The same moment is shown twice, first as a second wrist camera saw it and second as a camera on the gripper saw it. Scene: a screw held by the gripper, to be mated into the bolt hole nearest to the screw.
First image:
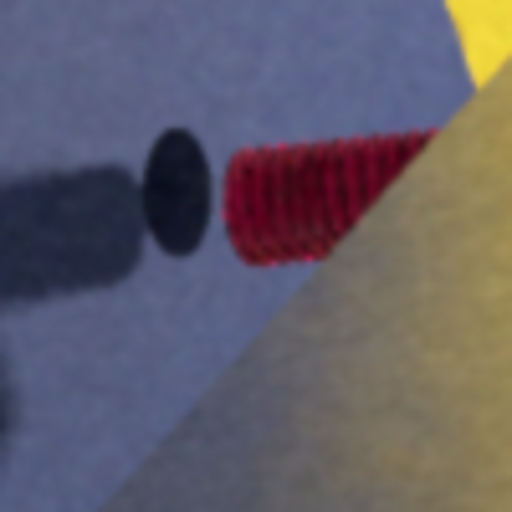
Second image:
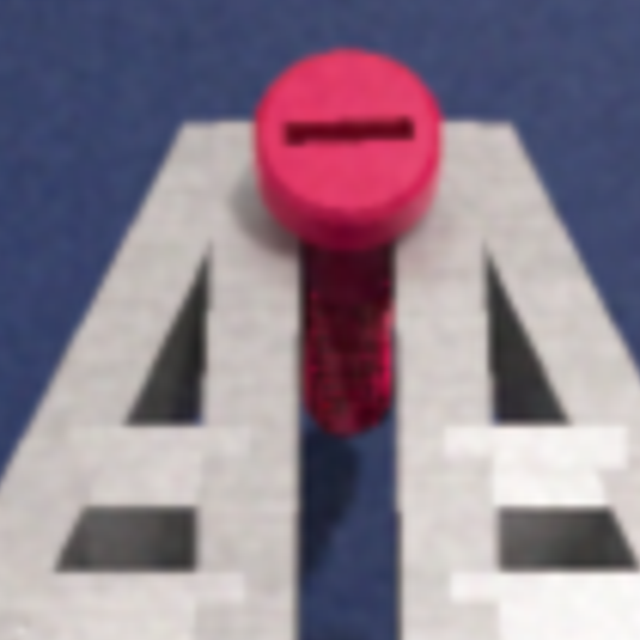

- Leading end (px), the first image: (245, 208)
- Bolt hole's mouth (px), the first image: (178, 192)
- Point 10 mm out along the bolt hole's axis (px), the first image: (447, 184)
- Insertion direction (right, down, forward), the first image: [-0.91, 0.04, 0.41]
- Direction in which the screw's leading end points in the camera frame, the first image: [-0.95, 0.11, 0.30]
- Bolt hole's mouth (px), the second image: (347, 390)
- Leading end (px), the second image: (345, 395)
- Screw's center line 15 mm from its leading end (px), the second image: (347, 242)
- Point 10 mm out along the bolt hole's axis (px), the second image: (347, 321)
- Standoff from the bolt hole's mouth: 3.2 mm
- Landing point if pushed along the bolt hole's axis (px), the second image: (345, 416)
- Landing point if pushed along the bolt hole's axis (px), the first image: (161, 210)

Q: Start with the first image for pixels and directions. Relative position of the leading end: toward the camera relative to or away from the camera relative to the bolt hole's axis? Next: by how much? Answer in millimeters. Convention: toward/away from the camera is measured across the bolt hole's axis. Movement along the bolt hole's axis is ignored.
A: 1.1 mm toward

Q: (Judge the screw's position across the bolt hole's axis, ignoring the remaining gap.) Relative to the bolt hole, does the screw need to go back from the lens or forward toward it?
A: Back from the lens, 1.1 mm.

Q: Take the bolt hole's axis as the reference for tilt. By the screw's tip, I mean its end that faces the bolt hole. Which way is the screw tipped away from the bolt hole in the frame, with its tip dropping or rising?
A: dropping

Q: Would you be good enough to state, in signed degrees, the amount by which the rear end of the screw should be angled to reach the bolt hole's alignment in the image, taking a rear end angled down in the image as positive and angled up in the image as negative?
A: +4°

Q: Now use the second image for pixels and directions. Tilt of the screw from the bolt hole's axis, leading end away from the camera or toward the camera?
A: Toward

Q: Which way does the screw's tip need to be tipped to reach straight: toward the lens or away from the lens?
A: Away from the lens, by 8°.
